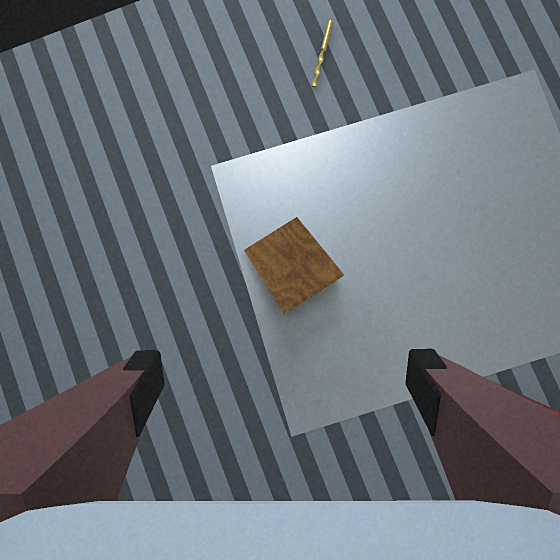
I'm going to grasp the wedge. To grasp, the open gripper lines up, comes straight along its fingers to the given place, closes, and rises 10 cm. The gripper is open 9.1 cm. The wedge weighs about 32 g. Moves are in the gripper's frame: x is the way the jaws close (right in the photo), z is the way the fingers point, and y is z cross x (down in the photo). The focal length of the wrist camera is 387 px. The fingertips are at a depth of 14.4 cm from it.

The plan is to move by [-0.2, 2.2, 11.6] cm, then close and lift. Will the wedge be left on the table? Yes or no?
Yes

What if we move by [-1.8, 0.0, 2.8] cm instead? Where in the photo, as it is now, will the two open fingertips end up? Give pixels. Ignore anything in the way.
[142, 334] and [347, 333]

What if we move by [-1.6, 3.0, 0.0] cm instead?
[130, 433] and [357, 432]

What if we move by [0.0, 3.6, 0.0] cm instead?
[172, 445] and [397, 444]

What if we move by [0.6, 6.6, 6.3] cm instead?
[216, 406] and [372, 406]

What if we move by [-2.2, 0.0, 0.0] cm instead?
[103, 368] and [346, 367]

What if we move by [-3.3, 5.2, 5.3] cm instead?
[141, 397] and [306, 397]

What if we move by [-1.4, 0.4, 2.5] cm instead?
[149, 345] and [355, 344]

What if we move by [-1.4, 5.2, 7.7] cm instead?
[186, 374] and [336, 373]
